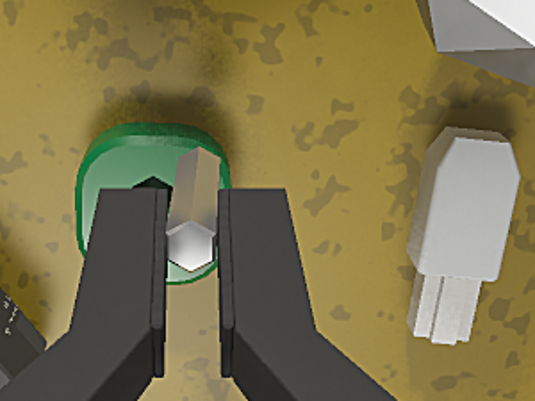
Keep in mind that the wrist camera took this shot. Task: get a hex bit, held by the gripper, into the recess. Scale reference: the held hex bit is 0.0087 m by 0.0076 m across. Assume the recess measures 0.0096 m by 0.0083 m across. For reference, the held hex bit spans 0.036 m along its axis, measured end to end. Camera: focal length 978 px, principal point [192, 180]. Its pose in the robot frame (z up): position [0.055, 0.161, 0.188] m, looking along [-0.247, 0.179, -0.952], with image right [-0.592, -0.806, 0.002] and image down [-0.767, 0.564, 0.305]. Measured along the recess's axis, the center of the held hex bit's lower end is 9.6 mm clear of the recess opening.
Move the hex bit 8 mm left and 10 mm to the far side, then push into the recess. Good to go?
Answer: No. Swing the hex bit's rear end 2.5° right and 2.3° to the near side, pivoting on its leading end. Then make that move, and slide it straight in.

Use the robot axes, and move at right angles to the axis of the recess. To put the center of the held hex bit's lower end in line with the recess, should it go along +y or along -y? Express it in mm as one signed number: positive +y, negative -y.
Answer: 13

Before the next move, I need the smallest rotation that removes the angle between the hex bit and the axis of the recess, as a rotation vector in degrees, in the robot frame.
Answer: [3, 0, 0]

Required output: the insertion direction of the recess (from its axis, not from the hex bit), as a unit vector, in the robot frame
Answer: [0.00, 0.00, -1.00]

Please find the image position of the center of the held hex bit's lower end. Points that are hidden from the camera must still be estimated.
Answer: [199, 168]

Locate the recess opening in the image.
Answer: [153, 198]

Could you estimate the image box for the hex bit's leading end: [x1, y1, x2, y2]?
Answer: [181, 149, 217, 186]

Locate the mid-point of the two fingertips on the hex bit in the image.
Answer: [192, 214]

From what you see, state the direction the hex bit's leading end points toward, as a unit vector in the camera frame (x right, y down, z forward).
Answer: [0.04, -0.34, 0.94]

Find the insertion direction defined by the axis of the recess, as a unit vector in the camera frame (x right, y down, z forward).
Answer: [0.00, -0.31, 0.95]

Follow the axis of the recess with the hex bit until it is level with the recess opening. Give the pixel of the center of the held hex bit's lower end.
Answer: [198, 153]

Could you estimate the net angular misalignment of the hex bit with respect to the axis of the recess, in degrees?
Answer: 3.4°
